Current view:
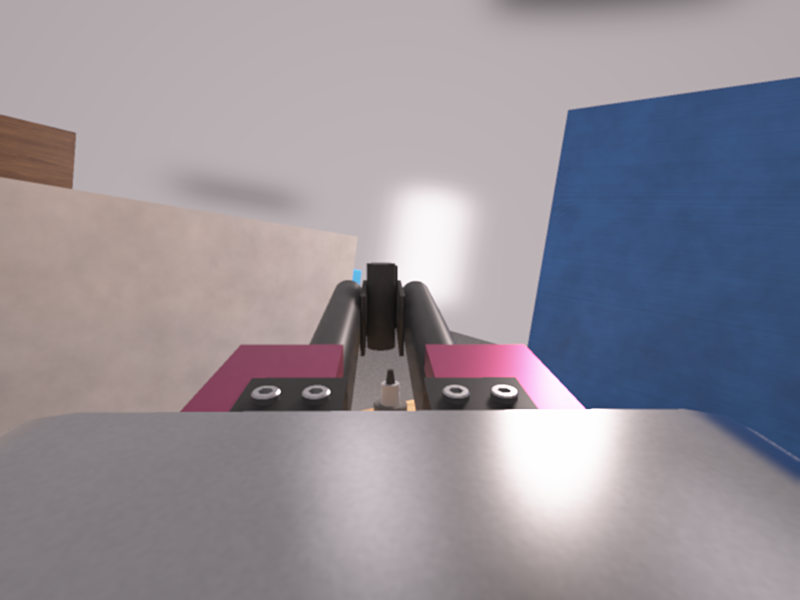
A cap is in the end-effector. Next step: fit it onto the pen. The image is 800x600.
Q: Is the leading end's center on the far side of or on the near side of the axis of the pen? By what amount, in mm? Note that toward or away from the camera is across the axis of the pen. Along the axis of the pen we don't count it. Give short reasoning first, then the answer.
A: Leading end at [381, 347], pen at [390, 369]
Gap along the axis ≈ 10.7 mm
Pushed straight on, it lands at [381, 371]
Its miss has a component of 1.4 px to the near side
Scale that way ≈ 0.71 px/mm
Offset = 1.4 / 0.71 = 2.0 mm
=> 2.0 mm to the near side
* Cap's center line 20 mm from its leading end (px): [381, 301]
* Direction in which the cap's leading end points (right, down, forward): [0.00, 0.99, 0.14]
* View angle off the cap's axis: 75°
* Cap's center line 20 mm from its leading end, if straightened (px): [380, 301]
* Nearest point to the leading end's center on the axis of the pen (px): [390, 346]
